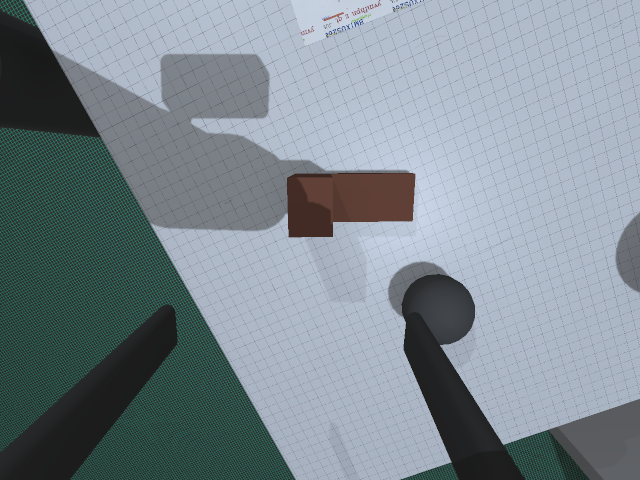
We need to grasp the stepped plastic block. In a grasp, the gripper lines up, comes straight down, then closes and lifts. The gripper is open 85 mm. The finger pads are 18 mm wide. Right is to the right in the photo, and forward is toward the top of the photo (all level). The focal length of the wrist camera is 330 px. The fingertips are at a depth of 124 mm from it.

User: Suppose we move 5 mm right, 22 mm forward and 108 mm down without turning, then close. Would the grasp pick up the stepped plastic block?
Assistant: Yes

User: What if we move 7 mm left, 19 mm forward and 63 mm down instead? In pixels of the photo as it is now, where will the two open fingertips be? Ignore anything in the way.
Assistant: (209, 237) and (364, 242)

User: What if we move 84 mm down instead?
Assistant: (235, 259) and (371, 263)

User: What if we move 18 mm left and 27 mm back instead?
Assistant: (140, 386) and (355, 392)

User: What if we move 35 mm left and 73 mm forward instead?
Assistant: (46, 119) and (308, 127)

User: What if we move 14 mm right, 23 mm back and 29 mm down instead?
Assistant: (237, 338) and (415, 344)

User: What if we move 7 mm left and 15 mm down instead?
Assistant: (175, 307) and (377, 313)

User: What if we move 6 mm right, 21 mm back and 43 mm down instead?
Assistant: (229, 321) and (393, 326)

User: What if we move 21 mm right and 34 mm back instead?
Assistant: (239, 401) and (452, 408)
